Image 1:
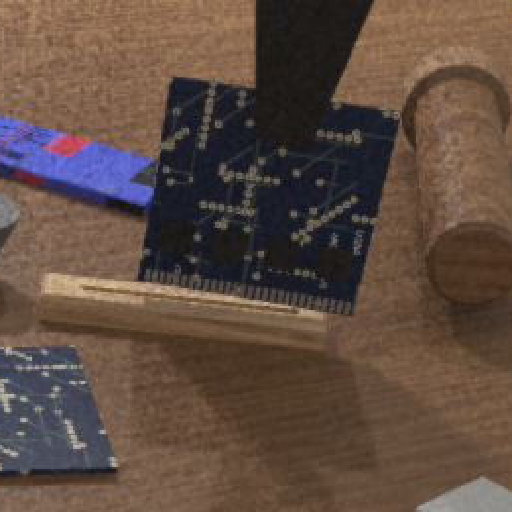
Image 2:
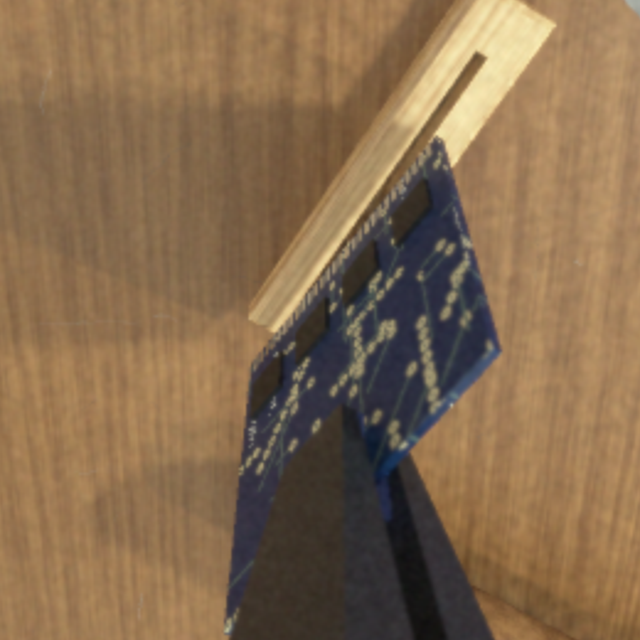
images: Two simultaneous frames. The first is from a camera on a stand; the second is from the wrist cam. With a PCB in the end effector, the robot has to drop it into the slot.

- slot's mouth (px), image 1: (189, 299)
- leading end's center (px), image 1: (244, 297)
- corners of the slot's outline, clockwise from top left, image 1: (80, 285), (298, 309), (298, 314), (79, 289)
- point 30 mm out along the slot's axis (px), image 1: (203, 197)
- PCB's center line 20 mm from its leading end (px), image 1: (258, 228)
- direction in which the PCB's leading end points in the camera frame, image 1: [-0.10, 0.83, 0.55]
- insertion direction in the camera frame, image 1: [-0.05, 0.80, 0.60]
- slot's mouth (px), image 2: (386, 190)
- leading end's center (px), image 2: (341, 257)
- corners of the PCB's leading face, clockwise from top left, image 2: (432, 138), (440, 143), (260, 363), (253, 359)
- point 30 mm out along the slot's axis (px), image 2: (393, 277)
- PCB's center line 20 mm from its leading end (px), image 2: (344, 325)
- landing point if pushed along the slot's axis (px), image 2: (341, 250)
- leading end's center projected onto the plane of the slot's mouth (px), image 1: (242, 306)
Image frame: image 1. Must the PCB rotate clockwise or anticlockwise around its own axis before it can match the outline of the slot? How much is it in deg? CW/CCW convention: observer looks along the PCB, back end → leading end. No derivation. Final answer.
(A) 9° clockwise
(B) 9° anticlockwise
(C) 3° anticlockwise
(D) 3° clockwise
C
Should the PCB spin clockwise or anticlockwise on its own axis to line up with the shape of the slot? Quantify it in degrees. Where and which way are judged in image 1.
anticlockwise, 3°
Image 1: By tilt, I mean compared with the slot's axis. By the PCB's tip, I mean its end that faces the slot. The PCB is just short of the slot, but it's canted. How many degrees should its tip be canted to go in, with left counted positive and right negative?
-2°
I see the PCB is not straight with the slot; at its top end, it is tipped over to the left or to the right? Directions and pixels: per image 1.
It is tipped to the right.
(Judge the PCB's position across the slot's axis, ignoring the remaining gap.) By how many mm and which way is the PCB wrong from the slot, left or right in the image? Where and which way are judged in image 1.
14.6 mm right
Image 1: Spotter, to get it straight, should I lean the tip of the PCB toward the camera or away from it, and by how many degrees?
Away from the camera, 3°
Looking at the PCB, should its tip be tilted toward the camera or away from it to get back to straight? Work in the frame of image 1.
away
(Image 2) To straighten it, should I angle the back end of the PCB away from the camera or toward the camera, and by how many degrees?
Toward the camera, 4 degrees
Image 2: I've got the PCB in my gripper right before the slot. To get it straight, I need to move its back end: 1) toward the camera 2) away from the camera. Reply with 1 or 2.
1
